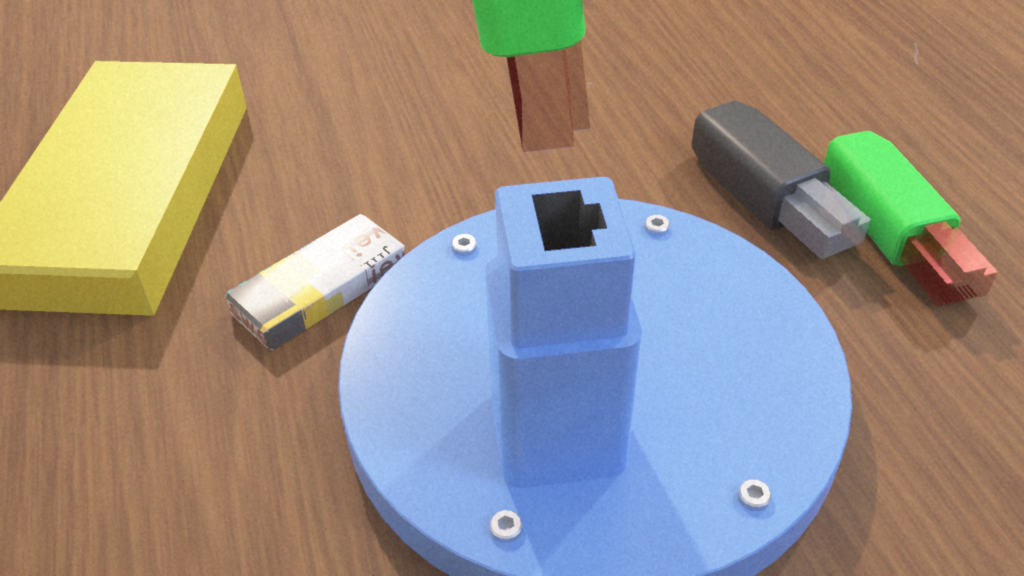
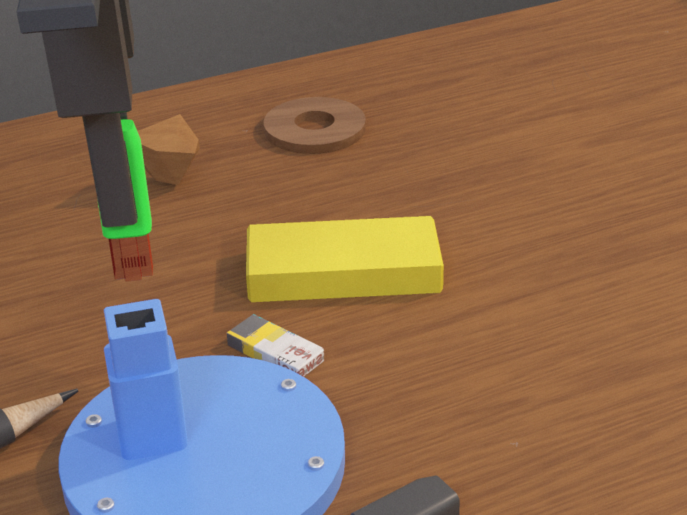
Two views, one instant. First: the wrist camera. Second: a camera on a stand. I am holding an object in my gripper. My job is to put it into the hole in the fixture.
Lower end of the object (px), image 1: [547, 123]
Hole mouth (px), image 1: [563, 219]
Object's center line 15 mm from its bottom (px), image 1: [532, 22]
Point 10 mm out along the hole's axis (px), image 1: [564, 163]
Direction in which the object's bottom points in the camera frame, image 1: [0.14, 0.69, 0.71]
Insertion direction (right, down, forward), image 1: [0.02, 0.71, 0.71]
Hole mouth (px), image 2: [134, 317]
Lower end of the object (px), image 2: [134, 273]
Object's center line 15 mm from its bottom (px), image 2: [127, 229]
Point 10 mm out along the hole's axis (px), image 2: [130, 292]
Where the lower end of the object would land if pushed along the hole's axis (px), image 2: [139, 313]
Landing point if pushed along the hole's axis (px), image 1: [546, 212]
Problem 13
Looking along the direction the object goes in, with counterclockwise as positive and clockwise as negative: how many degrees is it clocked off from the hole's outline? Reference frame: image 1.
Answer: -8°
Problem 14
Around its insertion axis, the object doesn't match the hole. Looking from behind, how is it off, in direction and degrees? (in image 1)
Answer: Clockwise by 8°
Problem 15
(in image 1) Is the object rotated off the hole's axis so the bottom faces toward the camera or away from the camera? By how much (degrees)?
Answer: Away, 1°
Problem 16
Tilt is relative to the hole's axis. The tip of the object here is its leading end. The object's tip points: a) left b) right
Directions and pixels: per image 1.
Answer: b
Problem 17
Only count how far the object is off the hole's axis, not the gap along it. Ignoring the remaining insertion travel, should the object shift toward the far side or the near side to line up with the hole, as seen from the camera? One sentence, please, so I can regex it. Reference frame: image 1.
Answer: It should shift toward the near side.
